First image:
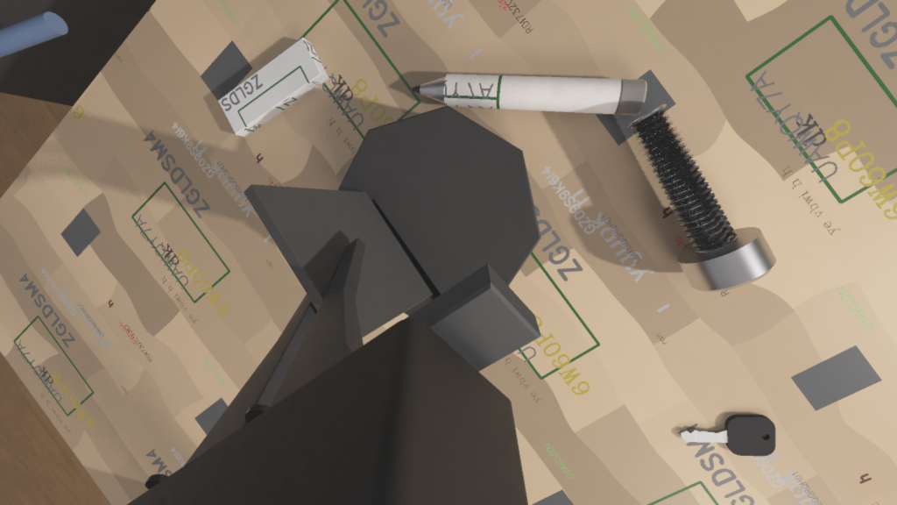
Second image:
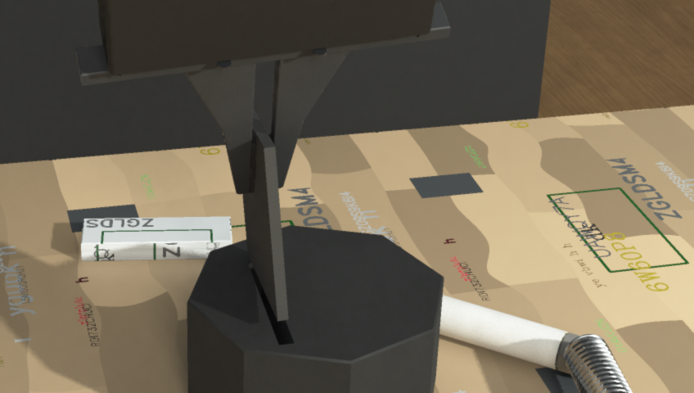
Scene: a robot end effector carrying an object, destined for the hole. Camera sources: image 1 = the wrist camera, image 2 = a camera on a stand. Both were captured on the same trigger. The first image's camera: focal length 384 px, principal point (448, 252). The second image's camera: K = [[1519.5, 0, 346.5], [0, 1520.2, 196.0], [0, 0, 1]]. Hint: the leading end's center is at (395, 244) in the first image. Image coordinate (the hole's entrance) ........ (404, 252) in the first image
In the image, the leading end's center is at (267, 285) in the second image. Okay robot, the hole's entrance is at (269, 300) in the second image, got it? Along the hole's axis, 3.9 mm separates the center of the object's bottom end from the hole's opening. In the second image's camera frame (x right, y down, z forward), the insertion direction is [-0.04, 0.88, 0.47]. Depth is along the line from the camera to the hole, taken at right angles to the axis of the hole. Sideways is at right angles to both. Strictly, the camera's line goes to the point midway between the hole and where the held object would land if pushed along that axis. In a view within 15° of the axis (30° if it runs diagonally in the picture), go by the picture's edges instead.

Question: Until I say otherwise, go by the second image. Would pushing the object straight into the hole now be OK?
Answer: No. Swing the object's rear end 5.1° right and 4.0° closer to the camera, pivoting on its leading end. Move the object 1.2 mm right and 5.5 mm closer to the camera. Then slide it straight in.
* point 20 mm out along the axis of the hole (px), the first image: (390, 259)
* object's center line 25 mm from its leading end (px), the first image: (370, 250)
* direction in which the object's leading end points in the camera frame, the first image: [0.31, -0.11, 0.94]
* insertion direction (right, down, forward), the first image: [0.21, -0.14, 0.97]
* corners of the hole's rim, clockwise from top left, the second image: (247, 261), (261, 260), (294, 343), (278, 345)
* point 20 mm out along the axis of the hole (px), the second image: (270, 258)
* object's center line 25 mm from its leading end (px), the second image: (262, 230)
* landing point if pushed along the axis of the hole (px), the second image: (267, 293)
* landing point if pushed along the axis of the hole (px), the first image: (398, 244)
